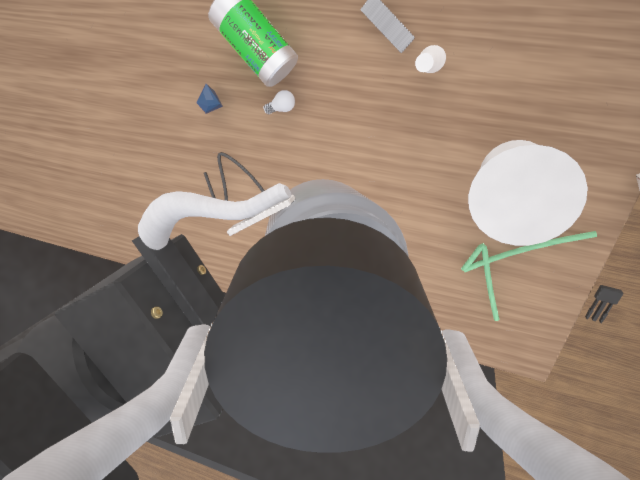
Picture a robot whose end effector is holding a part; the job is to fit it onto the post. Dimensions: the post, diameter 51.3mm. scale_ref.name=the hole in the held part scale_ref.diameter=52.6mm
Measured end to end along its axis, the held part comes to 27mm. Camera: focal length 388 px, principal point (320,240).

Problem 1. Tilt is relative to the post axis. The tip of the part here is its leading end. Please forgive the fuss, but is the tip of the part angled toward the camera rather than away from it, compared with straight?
Yes
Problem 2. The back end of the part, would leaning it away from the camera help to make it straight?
No
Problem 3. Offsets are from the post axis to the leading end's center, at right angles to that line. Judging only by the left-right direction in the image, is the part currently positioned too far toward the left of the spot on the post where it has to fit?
Yes
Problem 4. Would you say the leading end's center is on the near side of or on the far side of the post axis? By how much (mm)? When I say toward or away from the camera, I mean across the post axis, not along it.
near side, 3 mm
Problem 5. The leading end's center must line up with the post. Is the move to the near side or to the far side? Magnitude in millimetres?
far side, 3 mm
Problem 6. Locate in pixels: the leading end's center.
(325,305)
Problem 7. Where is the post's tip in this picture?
(340,282)
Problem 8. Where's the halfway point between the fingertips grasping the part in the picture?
(325,334)
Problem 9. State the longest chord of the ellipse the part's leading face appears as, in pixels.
191 px
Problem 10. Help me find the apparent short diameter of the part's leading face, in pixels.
159 px
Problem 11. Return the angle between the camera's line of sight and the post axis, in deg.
21°
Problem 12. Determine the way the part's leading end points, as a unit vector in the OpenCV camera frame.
[0.02, -0.42, 0.91]
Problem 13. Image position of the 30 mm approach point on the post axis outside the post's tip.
(355,319)
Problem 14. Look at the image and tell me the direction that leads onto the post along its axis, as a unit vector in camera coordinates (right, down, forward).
[-0.08, -0.24, 0.97]
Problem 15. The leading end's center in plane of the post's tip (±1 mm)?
no
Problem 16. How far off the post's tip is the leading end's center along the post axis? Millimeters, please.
22 mm
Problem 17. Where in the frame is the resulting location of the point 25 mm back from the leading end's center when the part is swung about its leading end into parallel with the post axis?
(336,348)
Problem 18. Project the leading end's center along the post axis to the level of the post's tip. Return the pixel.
(319,280)
